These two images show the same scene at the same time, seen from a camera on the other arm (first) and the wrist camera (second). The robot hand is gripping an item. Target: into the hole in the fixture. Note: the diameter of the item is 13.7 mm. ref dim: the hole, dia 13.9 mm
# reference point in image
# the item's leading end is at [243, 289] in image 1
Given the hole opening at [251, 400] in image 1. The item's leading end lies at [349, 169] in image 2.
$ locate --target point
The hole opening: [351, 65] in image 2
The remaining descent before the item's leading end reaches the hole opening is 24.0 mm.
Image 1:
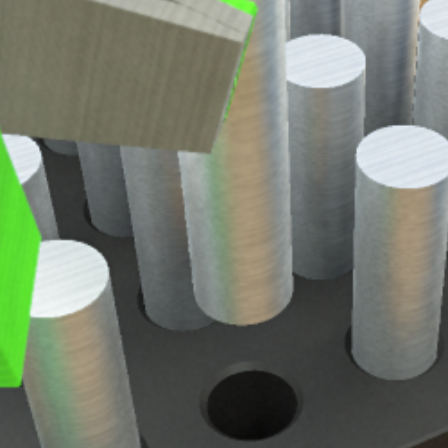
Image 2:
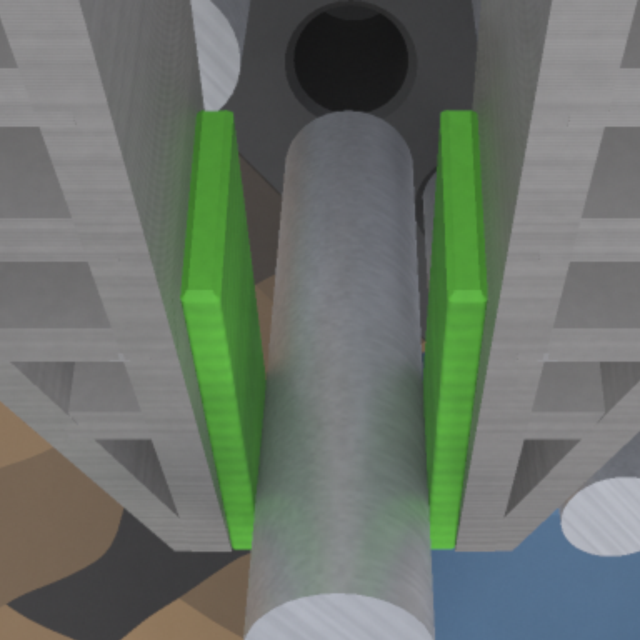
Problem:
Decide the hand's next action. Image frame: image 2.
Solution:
It's lined up and straight, so slide it straight in.
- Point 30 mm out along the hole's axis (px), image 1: [241, 258]
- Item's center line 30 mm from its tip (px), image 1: [231, 113]
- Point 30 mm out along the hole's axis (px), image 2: [348, 200]
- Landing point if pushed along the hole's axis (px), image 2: [351, 65]
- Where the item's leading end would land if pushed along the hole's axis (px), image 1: [251, 400]
